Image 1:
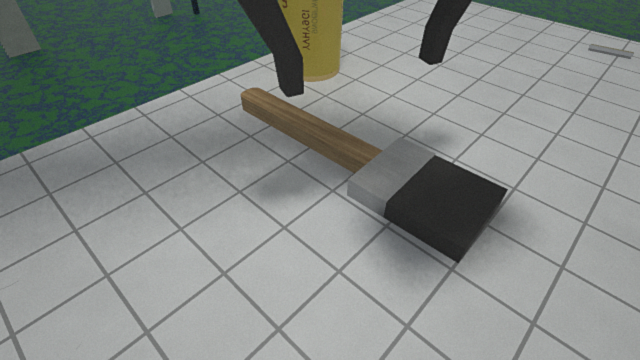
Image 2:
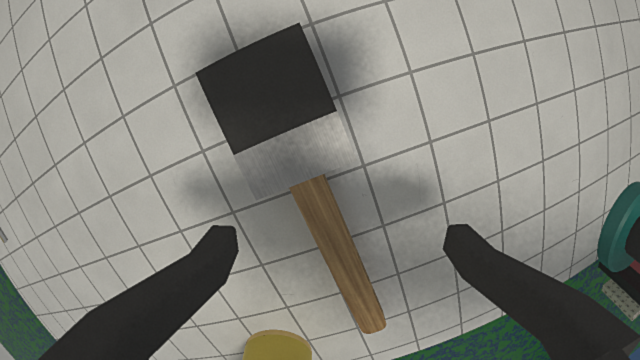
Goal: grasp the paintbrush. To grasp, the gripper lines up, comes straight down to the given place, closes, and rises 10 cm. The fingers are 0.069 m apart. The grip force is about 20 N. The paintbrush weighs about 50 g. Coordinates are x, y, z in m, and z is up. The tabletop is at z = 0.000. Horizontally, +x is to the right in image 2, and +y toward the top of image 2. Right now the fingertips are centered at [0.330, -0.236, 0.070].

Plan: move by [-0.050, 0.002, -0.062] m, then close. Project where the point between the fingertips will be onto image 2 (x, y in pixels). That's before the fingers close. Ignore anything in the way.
[236, 174]

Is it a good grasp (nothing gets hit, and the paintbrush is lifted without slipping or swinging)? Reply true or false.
false
